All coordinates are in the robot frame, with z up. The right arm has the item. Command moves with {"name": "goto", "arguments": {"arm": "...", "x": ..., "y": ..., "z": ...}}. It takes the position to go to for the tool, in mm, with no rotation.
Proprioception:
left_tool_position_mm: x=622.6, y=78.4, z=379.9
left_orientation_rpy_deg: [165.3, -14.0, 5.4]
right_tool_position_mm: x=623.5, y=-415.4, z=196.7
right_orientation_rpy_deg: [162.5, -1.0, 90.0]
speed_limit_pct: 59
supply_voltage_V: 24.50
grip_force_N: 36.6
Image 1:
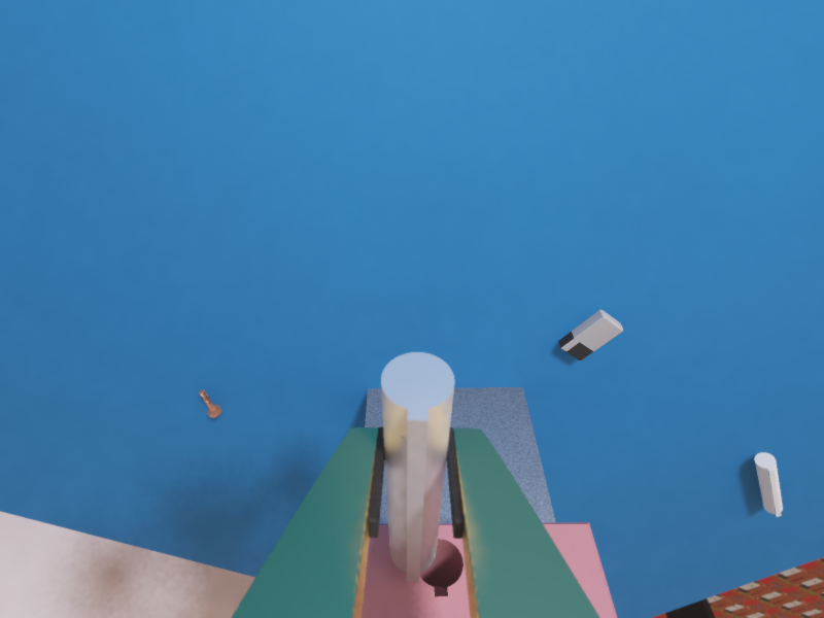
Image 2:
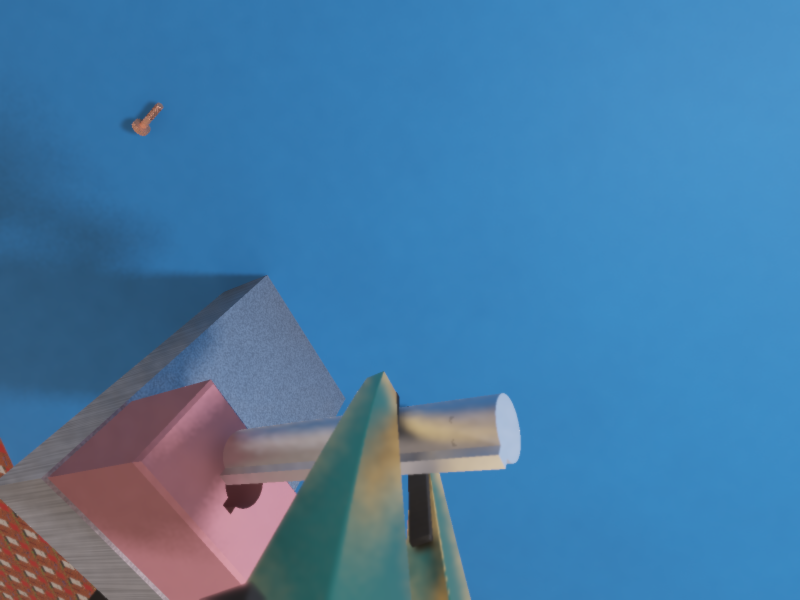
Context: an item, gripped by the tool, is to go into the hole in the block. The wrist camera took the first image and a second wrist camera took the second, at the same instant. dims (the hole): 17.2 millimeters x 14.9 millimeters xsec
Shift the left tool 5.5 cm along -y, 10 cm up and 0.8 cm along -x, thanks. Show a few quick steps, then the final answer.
Now at x=622.6, y=78.4, z=379.9
Move by x=-8.0, y=-55.0, z=100.0
x: 622.6 - 8.0 = 614.6
y: 78.4 - 55.0 = 23.4
z: 379.9 + 100.0 = 479.9
Answer: {"name": "goto", "arguments": {"arm": "left", "x": 614.6, "y": 23.4, "z": 479.9}}
